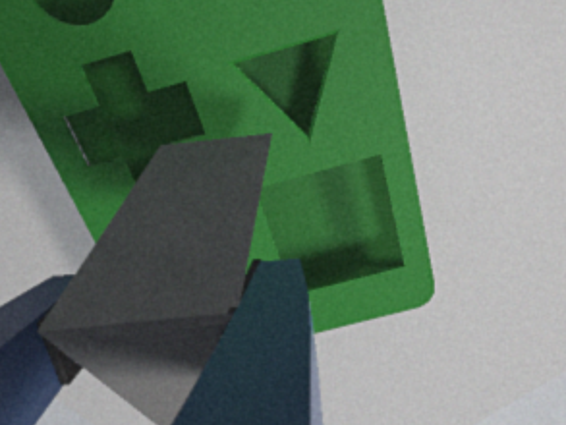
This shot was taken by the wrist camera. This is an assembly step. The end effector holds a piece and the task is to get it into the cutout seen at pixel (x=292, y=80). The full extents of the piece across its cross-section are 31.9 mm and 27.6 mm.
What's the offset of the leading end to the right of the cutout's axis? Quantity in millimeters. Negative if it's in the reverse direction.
-20.8
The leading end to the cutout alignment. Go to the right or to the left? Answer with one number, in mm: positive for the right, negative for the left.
20.8
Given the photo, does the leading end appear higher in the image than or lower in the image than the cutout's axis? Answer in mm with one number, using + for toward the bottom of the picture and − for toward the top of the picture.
19.5
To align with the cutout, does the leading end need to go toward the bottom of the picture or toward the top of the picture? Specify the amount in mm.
Up, 19.5 mm
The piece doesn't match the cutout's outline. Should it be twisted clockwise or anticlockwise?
anticlockwise
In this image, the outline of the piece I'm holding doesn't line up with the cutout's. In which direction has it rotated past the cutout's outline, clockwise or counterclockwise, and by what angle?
Clockwise, 9°.
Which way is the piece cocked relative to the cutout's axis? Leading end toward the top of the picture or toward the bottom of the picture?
Up
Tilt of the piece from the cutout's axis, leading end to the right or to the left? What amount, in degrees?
Right, 2°
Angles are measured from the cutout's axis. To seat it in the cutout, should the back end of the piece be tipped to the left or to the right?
right
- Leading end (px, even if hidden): (223, 168)
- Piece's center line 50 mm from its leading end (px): (194, 251)
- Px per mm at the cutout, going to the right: 3.2
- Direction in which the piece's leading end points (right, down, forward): [-0.02, -0.57, 0.82]
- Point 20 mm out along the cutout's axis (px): (292, 93)
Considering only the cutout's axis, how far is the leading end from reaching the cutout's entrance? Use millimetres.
Can't tell exactly from nearly end-on: about 13 to 33 mm. A look from the side would help.
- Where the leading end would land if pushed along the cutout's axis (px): (231, 143)
